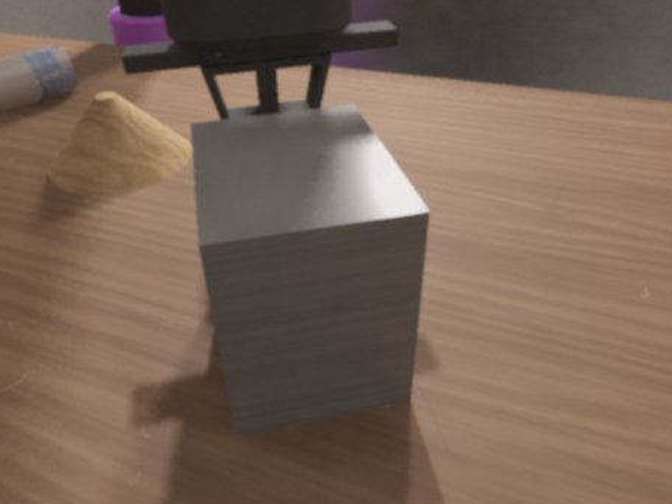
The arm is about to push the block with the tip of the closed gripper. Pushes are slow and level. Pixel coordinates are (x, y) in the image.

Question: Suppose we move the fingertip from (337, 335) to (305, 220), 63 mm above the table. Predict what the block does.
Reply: It slides along with almost no turn.
